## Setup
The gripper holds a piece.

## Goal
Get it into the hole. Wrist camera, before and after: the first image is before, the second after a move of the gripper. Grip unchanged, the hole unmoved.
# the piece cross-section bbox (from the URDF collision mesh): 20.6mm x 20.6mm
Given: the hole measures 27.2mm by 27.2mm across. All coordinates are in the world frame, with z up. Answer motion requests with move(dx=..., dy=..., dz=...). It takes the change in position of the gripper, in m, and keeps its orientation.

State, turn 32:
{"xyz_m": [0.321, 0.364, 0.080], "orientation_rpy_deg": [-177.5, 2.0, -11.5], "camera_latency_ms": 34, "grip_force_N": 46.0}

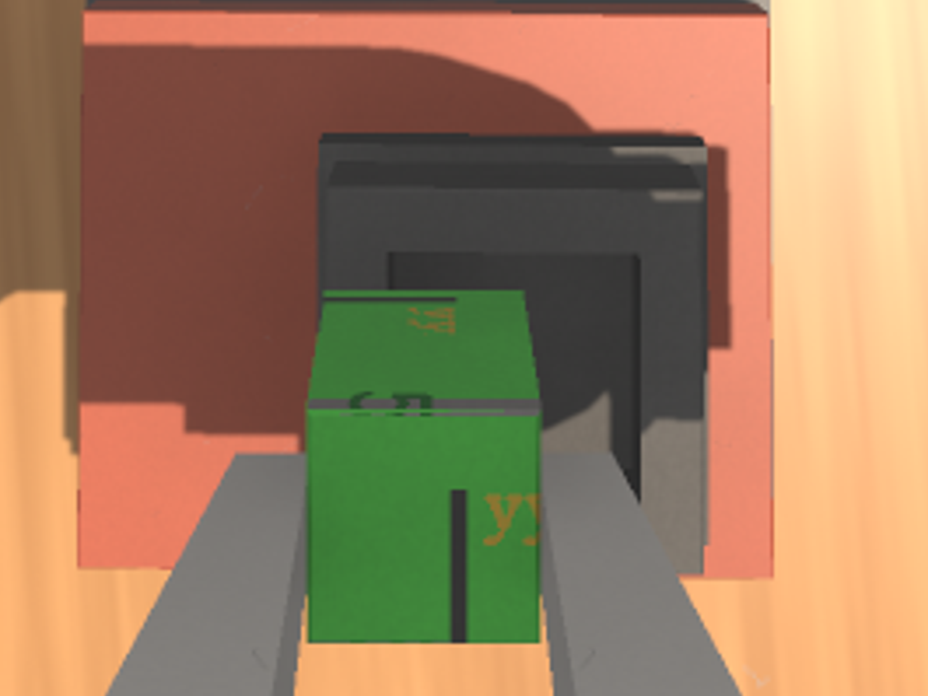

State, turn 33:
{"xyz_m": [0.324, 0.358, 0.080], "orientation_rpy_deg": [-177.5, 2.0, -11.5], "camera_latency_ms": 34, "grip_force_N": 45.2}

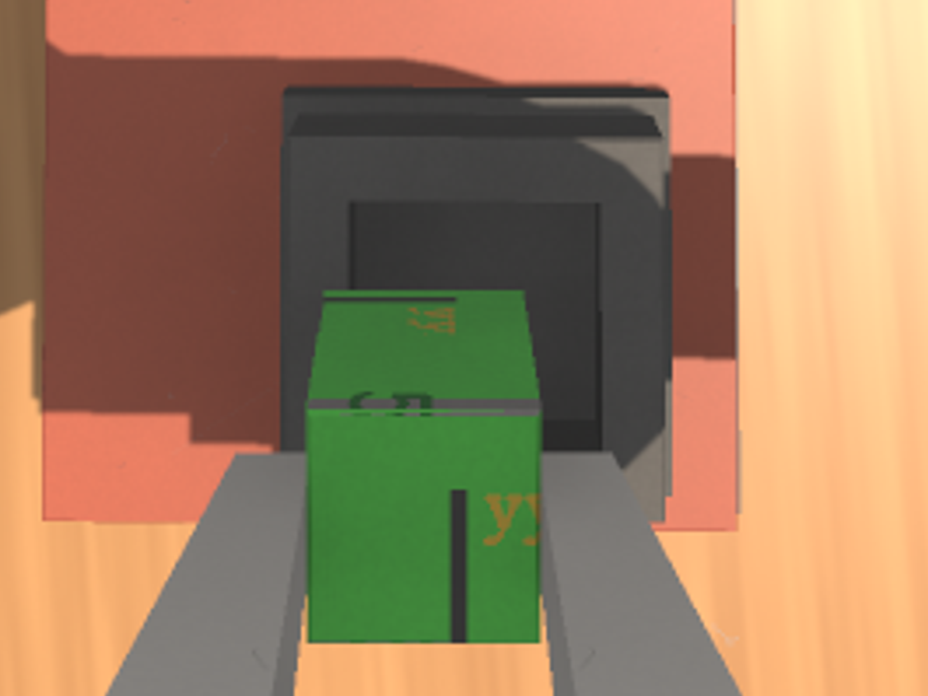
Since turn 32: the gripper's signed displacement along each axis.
[0.003, -0.006, 0.000]
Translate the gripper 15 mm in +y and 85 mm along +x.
move(dx=0.085, dy=0.015, dz=0.000)
